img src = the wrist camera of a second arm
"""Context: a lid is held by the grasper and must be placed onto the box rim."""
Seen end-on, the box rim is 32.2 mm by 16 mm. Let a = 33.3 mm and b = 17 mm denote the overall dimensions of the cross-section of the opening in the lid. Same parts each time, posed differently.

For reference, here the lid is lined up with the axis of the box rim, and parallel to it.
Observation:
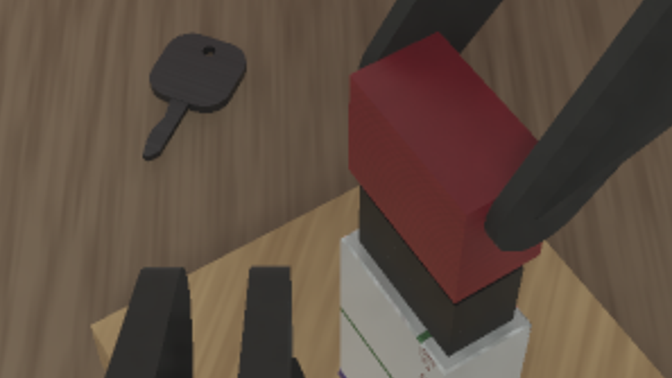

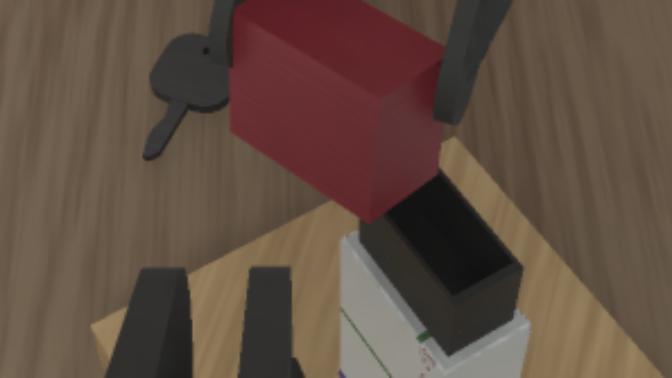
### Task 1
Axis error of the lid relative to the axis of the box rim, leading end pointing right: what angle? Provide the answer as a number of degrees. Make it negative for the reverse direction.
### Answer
-2
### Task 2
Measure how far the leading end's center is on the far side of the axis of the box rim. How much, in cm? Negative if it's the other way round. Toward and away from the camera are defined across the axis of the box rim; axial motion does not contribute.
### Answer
0.63
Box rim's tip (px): (440, 225)

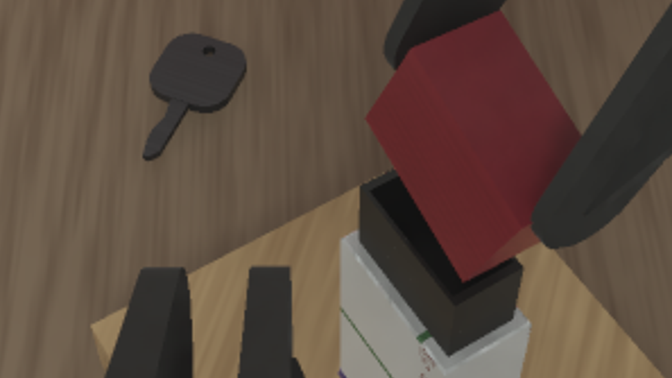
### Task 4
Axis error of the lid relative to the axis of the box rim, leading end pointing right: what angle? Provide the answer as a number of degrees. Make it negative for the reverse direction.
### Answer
-16
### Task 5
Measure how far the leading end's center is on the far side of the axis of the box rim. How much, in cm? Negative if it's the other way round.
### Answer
0.26
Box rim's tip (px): (440, 225)

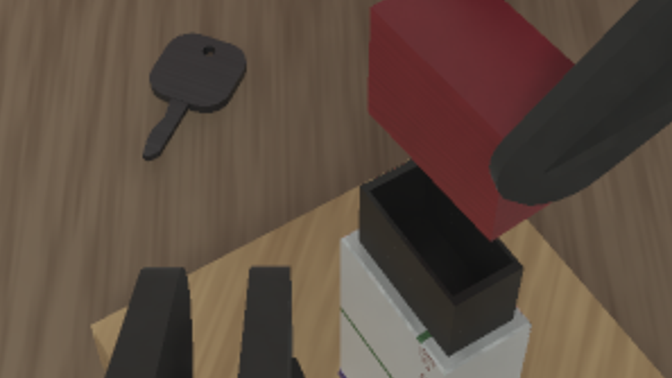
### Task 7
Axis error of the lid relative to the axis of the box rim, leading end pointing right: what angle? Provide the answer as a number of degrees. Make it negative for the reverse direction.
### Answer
0
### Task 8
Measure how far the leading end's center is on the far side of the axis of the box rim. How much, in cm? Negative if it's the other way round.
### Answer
0.33
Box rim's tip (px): (440, 225)

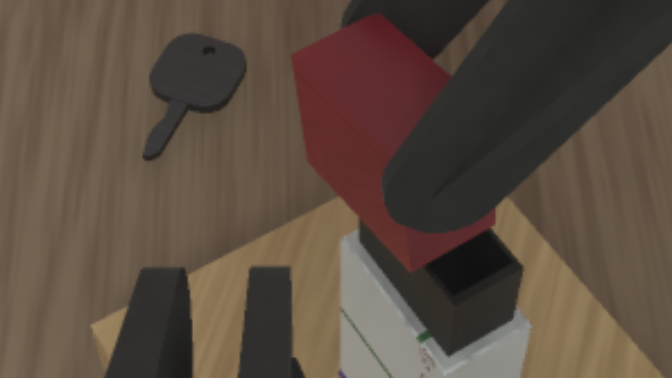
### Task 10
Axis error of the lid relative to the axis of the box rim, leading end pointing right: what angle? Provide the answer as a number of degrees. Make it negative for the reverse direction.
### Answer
6
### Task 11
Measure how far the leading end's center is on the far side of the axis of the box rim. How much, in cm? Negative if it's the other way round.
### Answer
0.35
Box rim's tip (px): (440, 225)

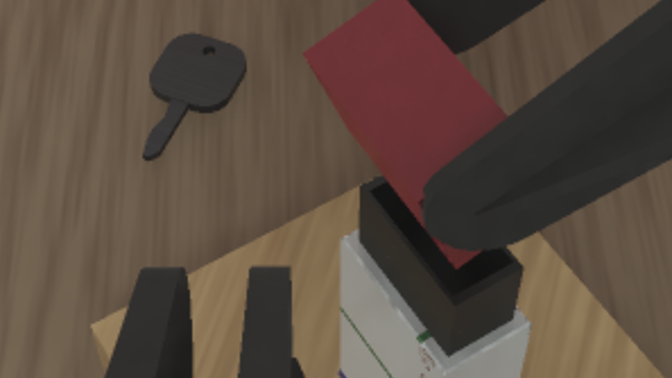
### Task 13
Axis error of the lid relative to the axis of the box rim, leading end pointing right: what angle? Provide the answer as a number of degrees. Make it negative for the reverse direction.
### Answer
15
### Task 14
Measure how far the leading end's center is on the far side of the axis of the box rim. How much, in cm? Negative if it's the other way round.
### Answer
-0.21
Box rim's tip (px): (440, 225)

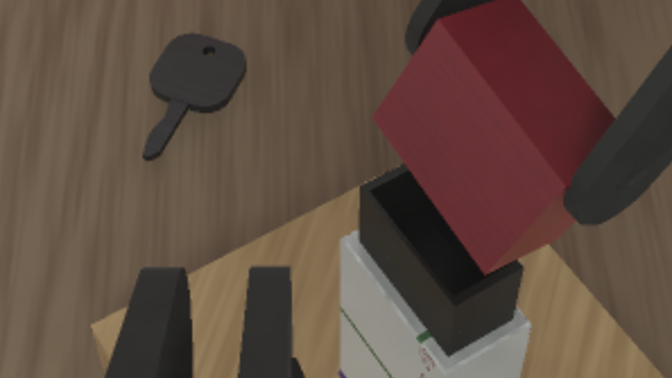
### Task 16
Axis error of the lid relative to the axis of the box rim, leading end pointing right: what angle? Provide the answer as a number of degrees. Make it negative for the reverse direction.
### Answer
-22
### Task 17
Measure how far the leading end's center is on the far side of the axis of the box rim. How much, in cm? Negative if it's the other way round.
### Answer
-0.07
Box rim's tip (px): (440, 225)

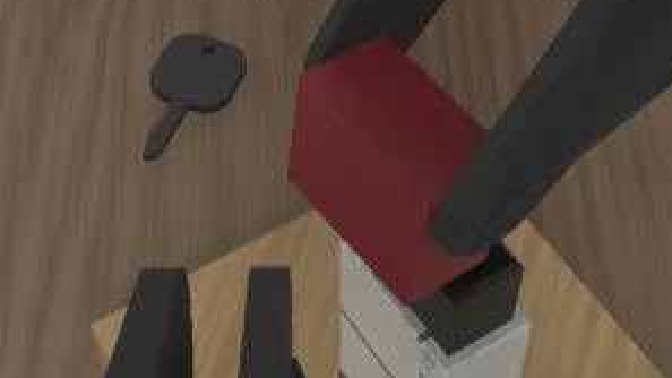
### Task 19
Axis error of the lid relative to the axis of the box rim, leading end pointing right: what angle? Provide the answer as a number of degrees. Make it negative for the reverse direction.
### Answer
-5
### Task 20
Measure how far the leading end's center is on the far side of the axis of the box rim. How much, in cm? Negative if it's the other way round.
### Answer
-0.45
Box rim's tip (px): (440, 225)
